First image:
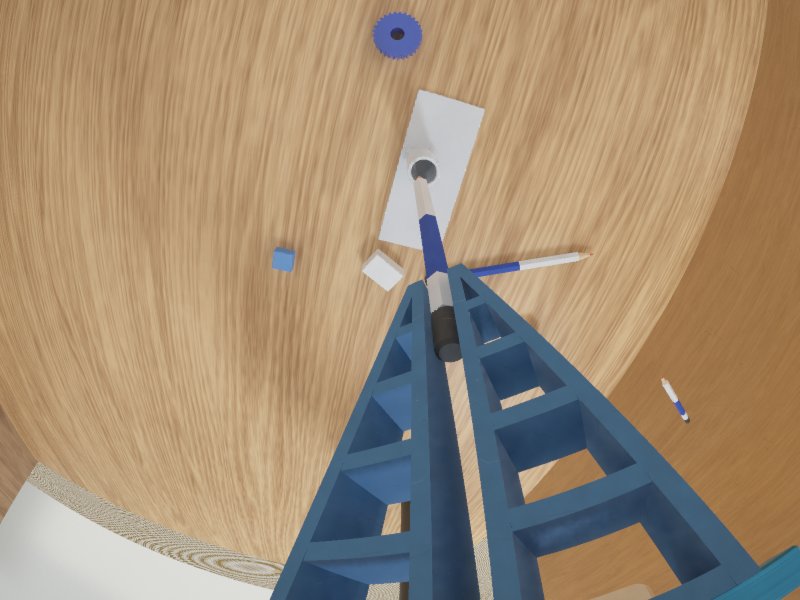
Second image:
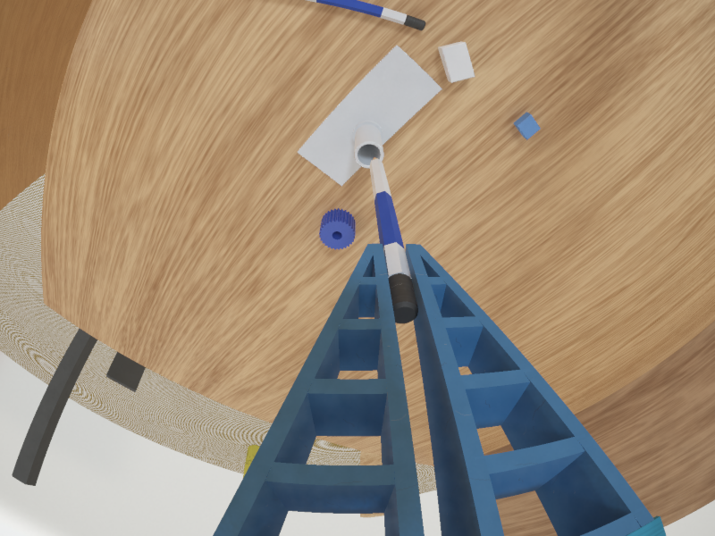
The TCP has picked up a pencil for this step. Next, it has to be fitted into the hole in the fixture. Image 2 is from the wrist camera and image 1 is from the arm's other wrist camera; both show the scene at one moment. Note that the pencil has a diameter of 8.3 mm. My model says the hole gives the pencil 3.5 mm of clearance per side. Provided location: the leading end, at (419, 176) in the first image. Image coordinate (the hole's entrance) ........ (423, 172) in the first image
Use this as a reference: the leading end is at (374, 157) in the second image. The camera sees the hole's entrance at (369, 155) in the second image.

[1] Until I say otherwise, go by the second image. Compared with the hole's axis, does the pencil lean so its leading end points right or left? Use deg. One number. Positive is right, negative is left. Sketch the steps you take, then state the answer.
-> Leading end at (374, 157)
50 mm back along its center line: (380, 185)
If it were straight, that would be at (378, 193)
The difference has a component of 2.6 px right
At about 1.96 px/mm, that's 2.6 / 1.96 = 1.3 mm
Its rear end leans asin(1.3 / 50) = 1° that way, so its leading end points left
=> -1
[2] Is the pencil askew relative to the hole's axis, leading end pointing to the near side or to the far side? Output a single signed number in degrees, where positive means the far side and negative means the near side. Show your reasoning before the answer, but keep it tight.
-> If it were straight, the pencil would be seen about 22° from end-on
It's seen about 17° from end-on
Its rear end leans 22 - 17 = 5° to the near side, so its leading end points to the far side
=> 5
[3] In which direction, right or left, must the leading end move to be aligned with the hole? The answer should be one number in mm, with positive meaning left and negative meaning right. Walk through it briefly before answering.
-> Leading end at (374, 157), hole at (369, 155)
Gap along the axis ≈ 5.3 mm
Pushed straight in, it lands at (374, 154)
Its miss has a component of 5.3 px right
Scale that way ≈ 1.52 px/mm
Offset = 5.3 / 1.52 = 3.5 mm
=> 3.5
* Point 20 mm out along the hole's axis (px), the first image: (425, 178)
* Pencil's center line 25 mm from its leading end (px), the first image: (421, 190)
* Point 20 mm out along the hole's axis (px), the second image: (369, 167)
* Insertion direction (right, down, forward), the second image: [0.01, -0.65, 0.76]
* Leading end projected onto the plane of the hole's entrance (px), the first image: (418, 174)
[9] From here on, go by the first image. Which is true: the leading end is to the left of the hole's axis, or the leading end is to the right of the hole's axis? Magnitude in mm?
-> 3.0 mm left
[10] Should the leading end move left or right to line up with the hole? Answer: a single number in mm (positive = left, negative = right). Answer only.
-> -3.0
